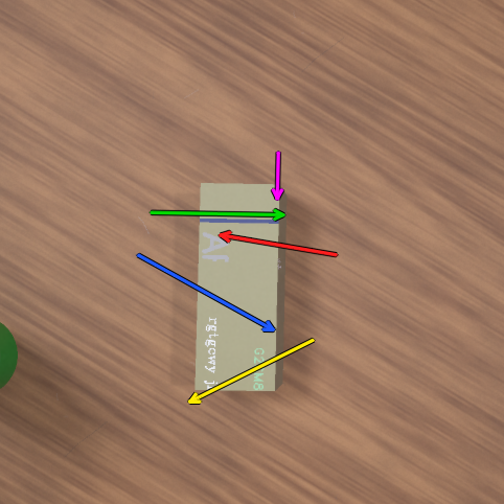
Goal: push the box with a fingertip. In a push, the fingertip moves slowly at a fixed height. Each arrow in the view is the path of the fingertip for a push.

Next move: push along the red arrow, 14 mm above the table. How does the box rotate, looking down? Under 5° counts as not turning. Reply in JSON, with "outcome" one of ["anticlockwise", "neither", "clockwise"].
{"outcome": "anticlockwise"}
